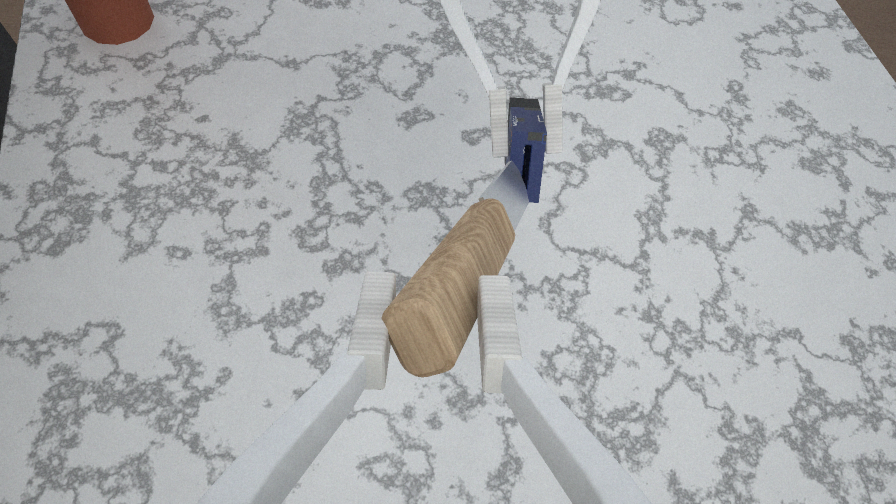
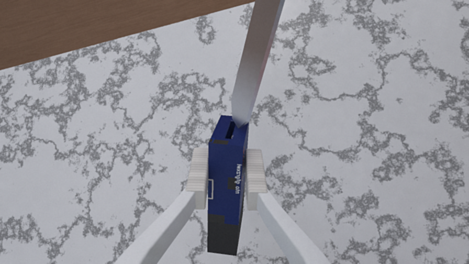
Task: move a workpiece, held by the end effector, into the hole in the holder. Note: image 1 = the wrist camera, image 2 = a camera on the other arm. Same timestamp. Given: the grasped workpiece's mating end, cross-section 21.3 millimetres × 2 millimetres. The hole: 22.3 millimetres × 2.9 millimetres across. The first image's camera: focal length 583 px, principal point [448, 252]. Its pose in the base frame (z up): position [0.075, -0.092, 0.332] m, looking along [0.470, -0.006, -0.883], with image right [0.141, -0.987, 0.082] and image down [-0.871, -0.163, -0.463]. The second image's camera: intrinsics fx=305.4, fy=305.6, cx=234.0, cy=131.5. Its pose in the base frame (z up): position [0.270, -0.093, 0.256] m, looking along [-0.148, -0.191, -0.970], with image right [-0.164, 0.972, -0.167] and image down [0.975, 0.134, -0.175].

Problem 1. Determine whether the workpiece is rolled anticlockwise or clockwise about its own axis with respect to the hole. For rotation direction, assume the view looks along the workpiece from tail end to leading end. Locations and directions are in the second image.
Anticlockwise

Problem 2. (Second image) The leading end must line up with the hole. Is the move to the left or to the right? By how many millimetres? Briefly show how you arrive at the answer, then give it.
Leading end at [236, 123], hole at [231, 128]
Gap along the axis ≈ 1.1 mm
Pushed straight in, it lands at [235, 125]
Its miss has a component of 4.8 px to the right
Scale that way ≈ 1.98 px/mm
Offset = 4.8 / 1.98 = 2.4 mm
Answer: Left, 2.4 mm

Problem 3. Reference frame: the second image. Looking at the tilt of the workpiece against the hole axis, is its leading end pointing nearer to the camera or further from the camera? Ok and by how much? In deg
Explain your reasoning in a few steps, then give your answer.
If it were straight, the workpiece would be seen about 67° from end-on
It's seen about 60° from end-on
Its tail end leans 67 - 60 = 7° nearer to the camera, so its leading end points further from the camera
Answer: Further, 7 degrees

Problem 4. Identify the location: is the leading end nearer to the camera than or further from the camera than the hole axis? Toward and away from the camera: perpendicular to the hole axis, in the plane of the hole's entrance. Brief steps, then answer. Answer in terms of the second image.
The second image: leading end at [236, 123], hole at [231, 128]
The first image: leading end at [521, 178], hole at [526, 168]
Let g be the gap along the axis, d the offset away from the second image's camera, and s the offset to the right in the second image
s ≈ 2.4 mm
In the second image it looks 2.9 mm out along the axis: 0.91 g + 0.4 d = 2.9
In the first image it looks 4.5 mm out along the axis: 0.34 g + 0.93 d - 0.11 s = 4.5
Solving: g = 1.1 mm, d = 4.7 mm
Answer: Further

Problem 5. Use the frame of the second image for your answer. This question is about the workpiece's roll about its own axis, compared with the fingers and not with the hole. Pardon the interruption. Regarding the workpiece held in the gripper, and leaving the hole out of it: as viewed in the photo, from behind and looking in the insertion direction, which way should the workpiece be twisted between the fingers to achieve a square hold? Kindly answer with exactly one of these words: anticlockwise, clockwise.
clockwise

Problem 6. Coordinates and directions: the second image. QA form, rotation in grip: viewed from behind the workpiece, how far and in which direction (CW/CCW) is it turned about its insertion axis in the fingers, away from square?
27° CCW

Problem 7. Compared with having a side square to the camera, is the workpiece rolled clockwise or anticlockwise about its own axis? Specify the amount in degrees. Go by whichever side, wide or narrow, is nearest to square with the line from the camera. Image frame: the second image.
Anticlockwise, 28 degrees
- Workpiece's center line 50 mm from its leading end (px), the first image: [502, 206]
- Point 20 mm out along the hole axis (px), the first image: [528, 183]
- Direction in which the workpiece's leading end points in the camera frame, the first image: [0.26, -0.34, 0.90]
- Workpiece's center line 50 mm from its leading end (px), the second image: [262, 25]
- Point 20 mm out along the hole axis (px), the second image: [232, 90]
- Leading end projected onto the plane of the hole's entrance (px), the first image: [521, 177]

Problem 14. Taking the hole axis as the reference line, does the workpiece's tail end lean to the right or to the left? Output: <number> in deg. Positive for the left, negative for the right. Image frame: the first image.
10

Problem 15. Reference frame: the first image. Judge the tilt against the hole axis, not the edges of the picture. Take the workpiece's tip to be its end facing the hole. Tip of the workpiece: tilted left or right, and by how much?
Right by 10°

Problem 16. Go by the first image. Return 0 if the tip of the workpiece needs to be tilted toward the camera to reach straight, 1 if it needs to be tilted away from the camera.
0

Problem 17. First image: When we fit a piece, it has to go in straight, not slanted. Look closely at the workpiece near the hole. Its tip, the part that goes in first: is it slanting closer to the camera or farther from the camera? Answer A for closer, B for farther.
B
